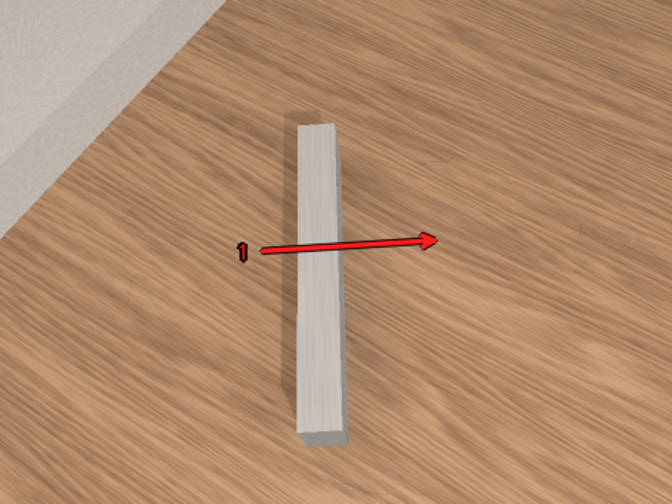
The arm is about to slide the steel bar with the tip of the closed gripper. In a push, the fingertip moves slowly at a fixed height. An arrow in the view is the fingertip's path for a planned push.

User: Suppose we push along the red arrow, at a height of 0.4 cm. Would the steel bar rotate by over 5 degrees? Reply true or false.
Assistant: true
